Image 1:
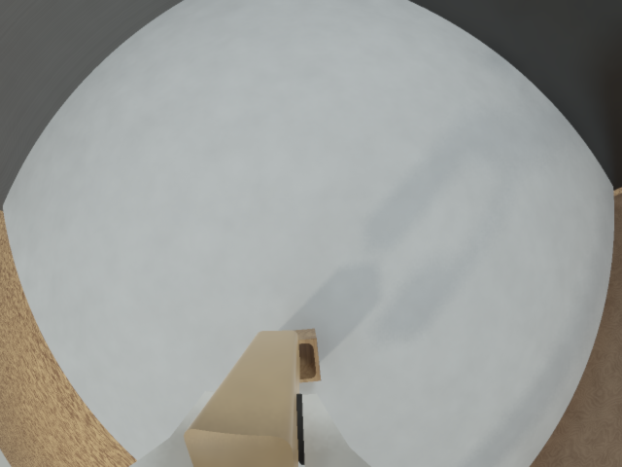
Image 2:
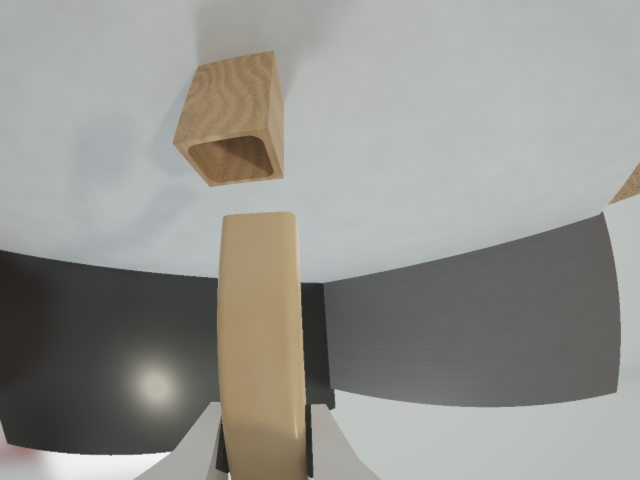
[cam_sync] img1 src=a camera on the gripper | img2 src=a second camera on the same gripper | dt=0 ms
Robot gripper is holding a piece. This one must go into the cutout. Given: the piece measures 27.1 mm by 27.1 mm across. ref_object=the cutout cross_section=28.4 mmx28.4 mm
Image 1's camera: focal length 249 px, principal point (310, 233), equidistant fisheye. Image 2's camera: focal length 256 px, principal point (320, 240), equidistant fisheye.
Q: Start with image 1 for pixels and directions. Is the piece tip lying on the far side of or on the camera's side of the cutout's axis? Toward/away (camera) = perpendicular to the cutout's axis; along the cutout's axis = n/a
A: camera's side
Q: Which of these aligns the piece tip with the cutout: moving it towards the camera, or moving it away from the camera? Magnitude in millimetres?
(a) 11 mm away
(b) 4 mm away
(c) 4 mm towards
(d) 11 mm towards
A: a
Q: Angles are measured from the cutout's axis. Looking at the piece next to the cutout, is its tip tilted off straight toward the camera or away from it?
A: Its tip is tilted off toward the camera.
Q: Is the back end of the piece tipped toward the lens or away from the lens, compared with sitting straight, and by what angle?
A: Away from the lens, 3.5°
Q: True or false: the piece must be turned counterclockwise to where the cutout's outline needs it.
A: True
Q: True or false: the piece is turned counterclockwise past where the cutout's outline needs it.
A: False
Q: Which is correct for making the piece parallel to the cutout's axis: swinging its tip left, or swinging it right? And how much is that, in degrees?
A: right, 2.2 deg
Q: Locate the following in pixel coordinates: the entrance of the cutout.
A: (295, 362)
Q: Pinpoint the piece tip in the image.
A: (278, 350)
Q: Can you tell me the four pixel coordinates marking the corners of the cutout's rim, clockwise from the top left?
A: (274, 345), (313, 342), (316, 377), (278, 380)
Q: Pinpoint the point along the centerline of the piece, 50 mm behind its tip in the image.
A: (268, 383)
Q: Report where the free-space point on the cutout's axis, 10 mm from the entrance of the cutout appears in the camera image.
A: (294, 366)
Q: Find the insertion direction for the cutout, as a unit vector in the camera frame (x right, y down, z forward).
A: [-0.01, 0.21, 0.98]
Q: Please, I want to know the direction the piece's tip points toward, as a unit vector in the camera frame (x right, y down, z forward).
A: [-0.04, 0.14, 0.99]
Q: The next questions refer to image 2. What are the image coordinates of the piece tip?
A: (263, 227)
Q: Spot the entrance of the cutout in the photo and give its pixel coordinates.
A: (232, 162)
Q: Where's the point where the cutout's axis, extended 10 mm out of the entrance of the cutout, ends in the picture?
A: (230, 185)
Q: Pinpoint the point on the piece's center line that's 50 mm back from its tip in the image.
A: (264, 360)
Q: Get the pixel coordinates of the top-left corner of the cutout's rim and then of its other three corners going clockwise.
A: (182, 147), (260, 133), (275, 176), (212, 183)
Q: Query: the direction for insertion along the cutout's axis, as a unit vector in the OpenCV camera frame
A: [-0.07, -0.96, 0.27]
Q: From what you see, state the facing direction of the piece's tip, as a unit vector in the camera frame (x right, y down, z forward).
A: [-0.05, -0.94, 0.33]
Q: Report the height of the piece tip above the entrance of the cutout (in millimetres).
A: 22 mm
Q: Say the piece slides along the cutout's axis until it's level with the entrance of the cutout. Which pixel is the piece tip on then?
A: (263, 179)
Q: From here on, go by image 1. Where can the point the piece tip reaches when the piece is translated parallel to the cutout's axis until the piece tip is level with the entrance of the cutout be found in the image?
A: (281, 343)
